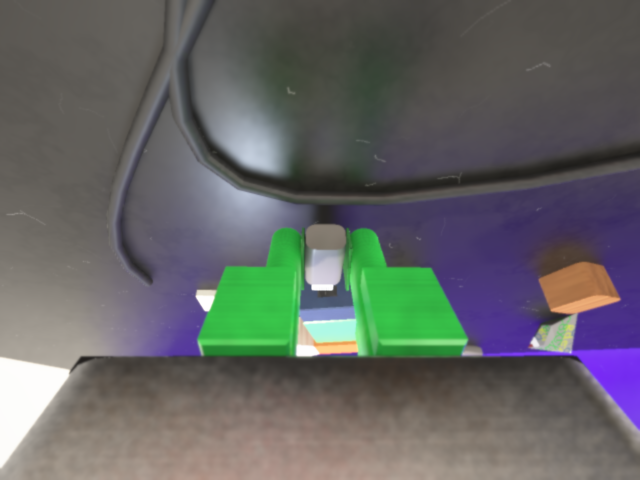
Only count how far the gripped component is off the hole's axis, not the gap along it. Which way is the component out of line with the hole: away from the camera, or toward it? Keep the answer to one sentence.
It is out of line away from the camera.
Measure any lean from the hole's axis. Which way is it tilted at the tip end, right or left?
left
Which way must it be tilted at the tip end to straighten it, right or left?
right
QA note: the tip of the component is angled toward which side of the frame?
Left
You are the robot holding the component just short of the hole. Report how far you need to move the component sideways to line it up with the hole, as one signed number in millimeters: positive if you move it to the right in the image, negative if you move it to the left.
+1.5 mm
